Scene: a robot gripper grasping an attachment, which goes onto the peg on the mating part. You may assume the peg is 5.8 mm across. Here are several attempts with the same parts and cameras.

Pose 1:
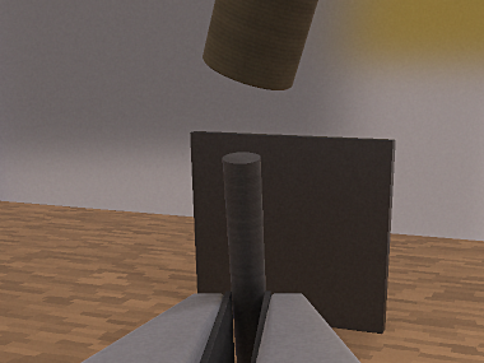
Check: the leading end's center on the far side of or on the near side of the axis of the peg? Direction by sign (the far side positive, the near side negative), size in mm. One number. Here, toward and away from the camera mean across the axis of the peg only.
+3.2

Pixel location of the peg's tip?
(241, 157)

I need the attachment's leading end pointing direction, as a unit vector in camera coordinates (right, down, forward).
[-0.31, 0.80, 0.52]

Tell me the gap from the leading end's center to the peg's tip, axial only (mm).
11.8

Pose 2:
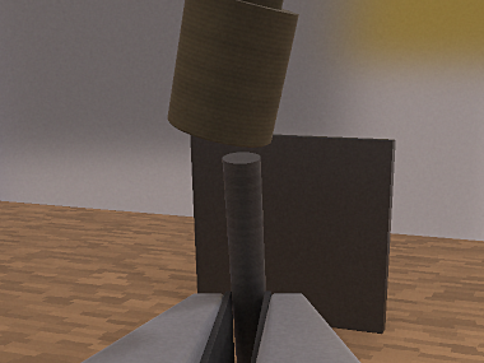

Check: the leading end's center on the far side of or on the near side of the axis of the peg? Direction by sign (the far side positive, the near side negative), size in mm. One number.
-11.3

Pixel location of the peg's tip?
(241, 157)

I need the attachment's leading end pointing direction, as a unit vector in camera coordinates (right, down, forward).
[-0.24, 0.87, 0.42]

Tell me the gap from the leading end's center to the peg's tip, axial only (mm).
7.1

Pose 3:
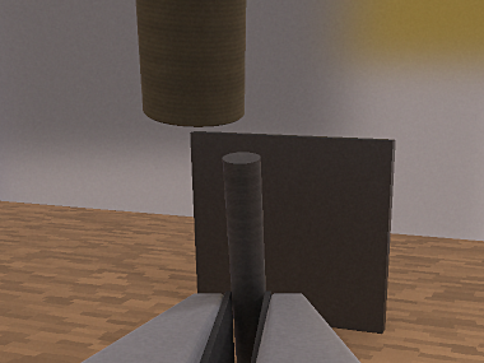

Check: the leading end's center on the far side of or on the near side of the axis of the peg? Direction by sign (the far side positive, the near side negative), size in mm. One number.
-5.9

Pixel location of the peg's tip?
(241, 157)

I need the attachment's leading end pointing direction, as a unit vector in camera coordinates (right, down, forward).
[-0.07, 0.85, 0.52]

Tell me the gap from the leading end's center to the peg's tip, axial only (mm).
8.3

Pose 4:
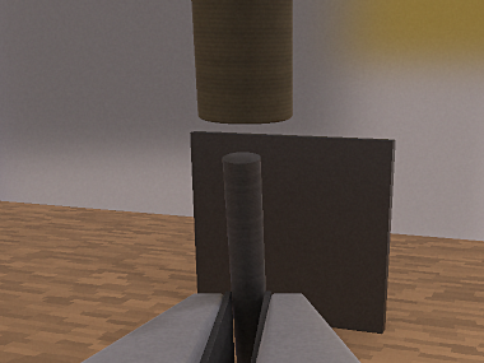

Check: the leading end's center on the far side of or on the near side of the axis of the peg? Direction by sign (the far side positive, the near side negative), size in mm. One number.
-1.2

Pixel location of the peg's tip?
(241, 157)

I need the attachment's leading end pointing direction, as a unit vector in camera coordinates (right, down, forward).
[-0.01, 0.91, 0.41]

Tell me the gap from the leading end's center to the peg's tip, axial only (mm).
6.4

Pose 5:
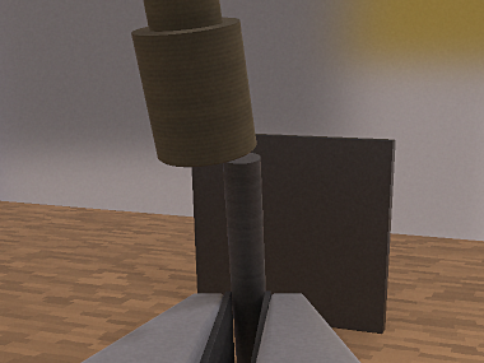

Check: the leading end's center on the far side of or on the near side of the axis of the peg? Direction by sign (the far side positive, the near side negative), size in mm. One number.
-8.0

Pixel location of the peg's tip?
(241, 157)

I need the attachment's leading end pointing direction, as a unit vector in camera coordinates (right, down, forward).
[0.09, 0.86, 0.50]

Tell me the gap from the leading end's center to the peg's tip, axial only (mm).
3.5

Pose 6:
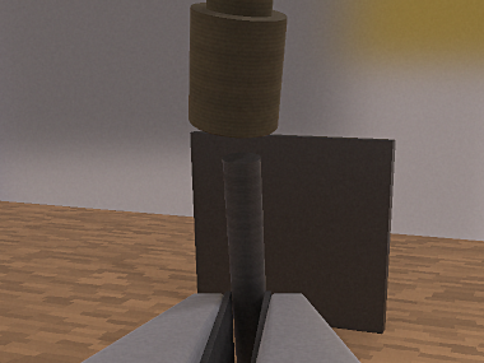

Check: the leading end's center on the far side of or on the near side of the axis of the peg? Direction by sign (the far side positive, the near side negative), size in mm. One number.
+4.2

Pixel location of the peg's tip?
(241, 157)

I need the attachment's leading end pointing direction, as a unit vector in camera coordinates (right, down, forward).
[-0.11, 0.84, 0.53]

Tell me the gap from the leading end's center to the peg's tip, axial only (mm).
4.1
